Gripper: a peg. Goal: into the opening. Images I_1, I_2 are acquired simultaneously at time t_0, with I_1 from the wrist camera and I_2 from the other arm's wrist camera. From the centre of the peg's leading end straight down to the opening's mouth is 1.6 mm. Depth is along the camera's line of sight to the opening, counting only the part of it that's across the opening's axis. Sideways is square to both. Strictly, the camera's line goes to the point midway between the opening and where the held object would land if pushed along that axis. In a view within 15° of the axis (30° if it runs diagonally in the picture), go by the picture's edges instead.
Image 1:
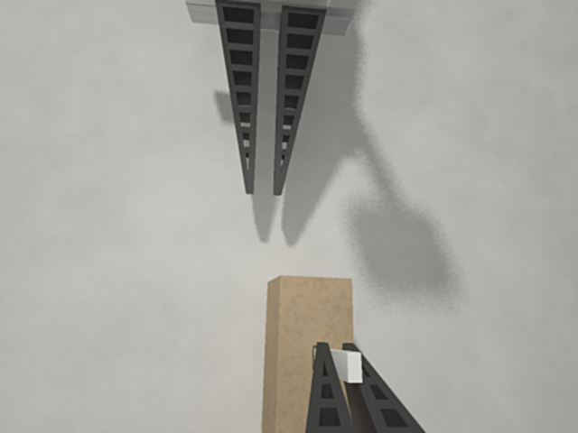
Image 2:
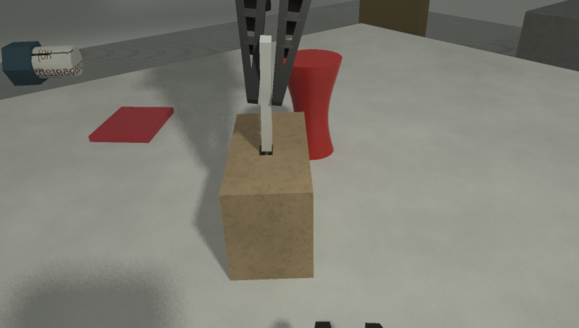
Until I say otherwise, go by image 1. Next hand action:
Tilt the peg's back end 3° down in the image and 4° farther from the camera, pivoting on its tip. Move the peg 0.5 mm farther from the camera. Then guide it straight in.
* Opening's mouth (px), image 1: (319, 357)
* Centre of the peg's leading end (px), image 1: (319, 358)
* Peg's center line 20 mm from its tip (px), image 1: (331, 361)
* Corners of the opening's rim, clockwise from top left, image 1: (313, 346), (325, 346), (325, 369), (313, 369)
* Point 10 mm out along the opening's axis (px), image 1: (326, 361)
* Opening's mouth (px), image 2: (265, 149)
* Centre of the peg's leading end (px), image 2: (266, 146)
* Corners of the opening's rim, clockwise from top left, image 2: (259, 144), (272, 144), (271, 154), (259, 154)
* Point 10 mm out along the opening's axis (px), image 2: (264, 128)
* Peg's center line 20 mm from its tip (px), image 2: (266, 104)
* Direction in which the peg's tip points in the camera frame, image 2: [-0.02, 0.83, 0.56]
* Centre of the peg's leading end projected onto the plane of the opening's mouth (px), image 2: (267, 149)
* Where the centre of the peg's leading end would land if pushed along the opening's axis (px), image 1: (318, 358)
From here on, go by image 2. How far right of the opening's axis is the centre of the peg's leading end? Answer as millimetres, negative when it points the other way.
0.6
